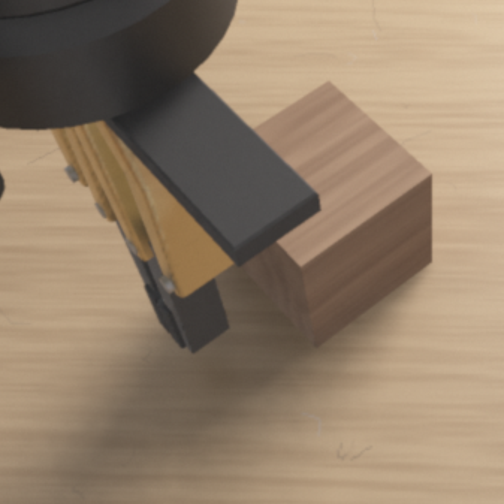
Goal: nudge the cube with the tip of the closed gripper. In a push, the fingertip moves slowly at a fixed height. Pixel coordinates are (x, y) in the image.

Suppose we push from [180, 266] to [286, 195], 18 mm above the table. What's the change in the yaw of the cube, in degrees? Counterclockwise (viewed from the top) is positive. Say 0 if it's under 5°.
-21
